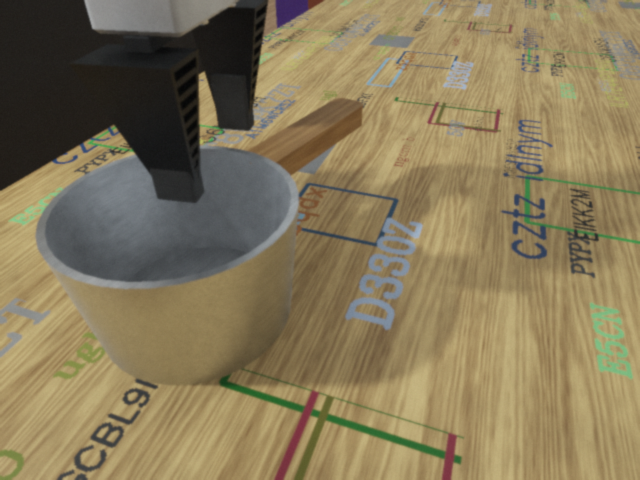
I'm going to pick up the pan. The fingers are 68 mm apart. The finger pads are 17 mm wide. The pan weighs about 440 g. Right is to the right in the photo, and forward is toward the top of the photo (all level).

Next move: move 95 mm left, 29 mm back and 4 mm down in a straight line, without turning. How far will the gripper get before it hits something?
About 42 mm
